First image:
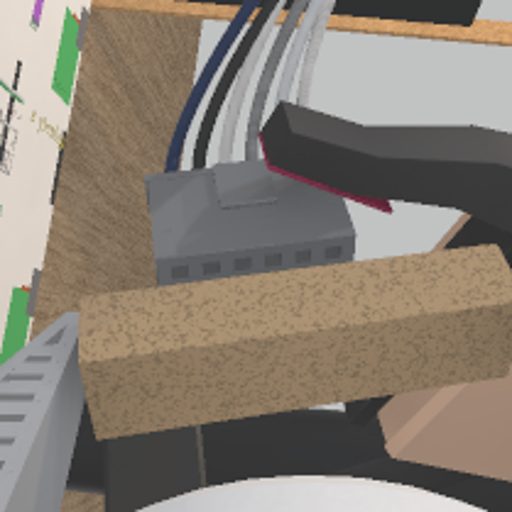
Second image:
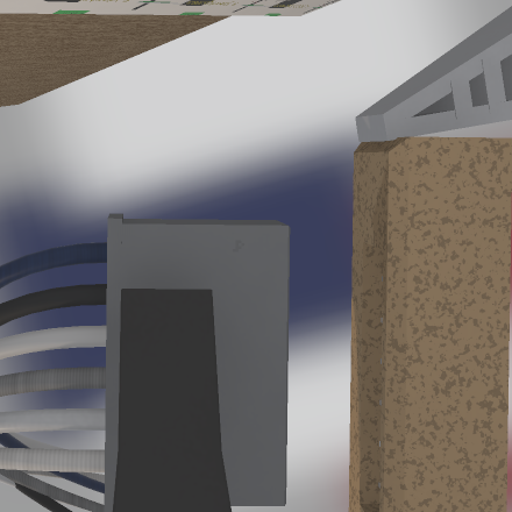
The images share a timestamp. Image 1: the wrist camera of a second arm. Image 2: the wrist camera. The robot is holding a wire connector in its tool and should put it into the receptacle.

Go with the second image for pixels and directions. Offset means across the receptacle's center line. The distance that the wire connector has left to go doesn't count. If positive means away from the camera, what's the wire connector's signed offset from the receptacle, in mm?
-1.1 mm

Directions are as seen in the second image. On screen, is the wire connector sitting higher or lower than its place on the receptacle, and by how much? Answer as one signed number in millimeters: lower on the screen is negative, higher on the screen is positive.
+3.3 mm

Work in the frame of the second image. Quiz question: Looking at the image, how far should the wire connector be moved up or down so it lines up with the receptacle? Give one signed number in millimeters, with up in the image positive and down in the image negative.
-3.3 mm

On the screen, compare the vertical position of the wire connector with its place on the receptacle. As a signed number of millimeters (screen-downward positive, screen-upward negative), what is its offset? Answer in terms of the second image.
-3.3 mm
